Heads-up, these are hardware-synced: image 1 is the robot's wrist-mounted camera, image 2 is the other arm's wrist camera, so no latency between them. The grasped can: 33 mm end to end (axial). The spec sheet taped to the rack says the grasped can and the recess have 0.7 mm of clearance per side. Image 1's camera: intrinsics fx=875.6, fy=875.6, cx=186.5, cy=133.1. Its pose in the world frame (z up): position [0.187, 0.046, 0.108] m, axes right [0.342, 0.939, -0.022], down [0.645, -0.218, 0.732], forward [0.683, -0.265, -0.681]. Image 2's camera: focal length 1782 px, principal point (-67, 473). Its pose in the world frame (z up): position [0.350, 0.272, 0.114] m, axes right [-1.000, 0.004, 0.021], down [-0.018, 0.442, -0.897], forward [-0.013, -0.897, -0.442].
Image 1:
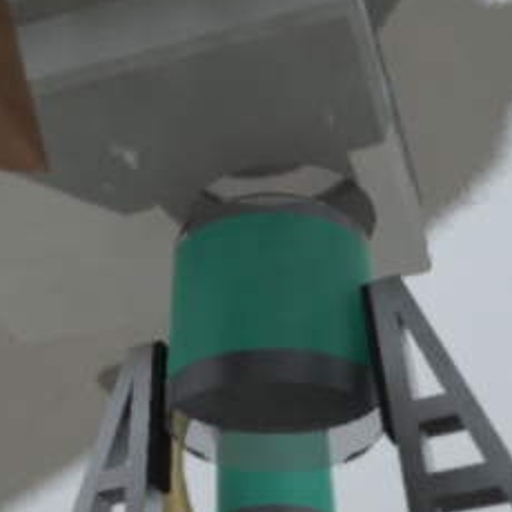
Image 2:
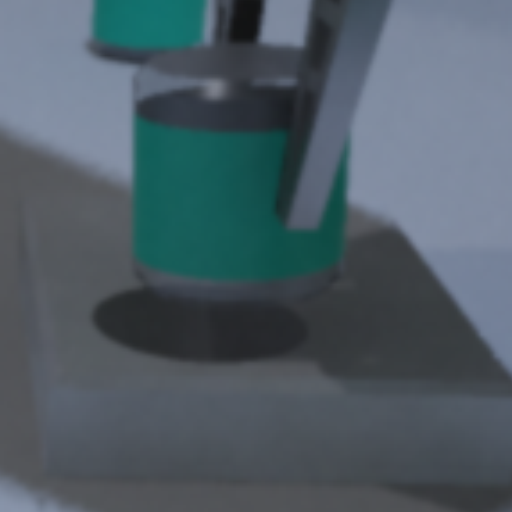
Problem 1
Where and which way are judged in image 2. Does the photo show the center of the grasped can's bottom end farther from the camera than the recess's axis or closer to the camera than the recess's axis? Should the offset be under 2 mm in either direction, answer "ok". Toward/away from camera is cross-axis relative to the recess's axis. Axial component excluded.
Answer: ok
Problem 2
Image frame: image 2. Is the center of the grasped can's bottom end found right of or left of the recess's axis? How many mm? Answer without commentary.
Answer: Right, 5.0 mm
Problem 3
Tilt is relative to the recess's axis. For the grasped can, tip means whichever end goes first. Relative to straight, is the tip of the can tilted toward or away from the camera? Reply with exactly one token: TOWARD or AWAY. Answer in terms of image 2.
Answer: TOWARD
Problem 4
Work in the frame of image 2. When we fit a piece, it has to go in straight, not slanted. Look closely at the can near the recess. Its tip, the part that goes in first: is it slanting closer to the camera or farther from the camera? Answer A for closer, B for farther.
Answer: A
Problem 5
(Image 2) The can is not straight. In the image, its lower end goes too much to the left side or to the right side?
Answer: right
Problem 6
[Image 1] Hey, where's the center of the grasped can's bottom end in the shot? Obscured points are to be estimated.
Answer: (270, 240)
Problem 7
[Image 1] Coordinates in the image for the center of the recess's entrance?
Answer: (280, 225)
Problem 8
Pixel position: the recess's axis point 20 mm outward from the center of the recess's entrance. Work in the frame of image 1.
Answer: (286, 327)
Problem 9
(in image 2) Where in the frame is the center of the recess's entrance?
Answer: (199, 322)
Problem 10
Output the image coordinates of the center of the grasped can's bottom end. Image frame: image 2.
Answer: (236, 280)
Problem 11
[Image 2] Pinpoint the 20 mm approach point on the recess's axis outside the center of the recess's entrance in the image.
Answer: (210, 195)
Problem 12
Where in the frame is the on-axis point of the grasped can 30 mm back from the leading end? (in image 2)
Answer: (242, 81)
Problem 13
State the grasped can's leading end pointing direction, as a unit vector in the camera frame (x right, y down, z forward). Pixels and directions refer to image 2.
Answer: [0.04, 0.91, 0.41]
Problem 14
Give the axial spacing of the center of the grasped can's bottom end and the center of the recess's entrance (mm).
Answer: 6.6 mm
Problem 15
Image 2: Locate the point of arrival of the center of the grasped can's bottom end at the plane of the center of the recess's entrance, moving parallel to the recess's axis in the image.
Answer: (232, 321)
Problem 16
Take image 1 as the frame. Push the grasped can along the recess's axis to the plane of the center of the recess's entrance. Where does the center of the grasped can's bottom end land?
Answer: (268, 208)
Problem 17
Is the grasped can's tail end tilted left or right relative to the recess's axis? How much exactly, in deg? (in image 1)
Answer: Left, 1.3 deg
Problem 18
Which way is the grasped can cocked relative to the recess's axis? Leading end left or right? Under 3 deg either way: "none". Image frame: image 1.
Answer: none
